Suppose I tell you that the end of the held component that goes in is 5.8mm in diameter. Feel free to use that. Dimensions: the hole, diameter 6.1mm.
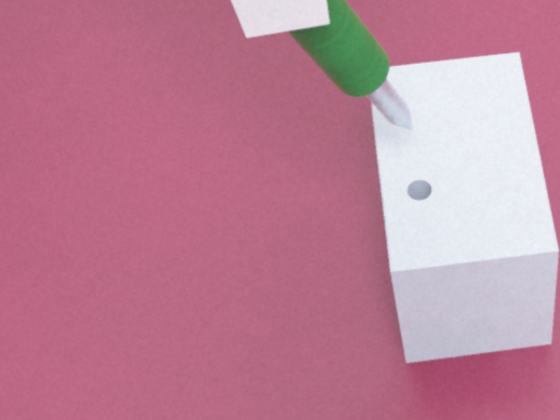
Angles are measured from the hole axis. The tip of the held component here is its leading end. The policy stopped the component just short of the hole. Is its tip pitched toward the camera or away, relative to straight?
Its tip is pitched away from the camera.
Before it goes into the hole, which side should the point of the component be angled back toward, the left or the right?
It should be angled back toward the left.
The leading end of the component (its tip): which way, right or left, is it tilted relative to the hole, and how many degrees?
Right, 17.1°
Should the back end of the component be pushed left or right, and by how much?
Right, 17.1°
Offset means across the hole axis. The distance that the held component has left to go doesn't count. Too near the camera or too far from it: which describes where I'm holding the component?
Too far from it.
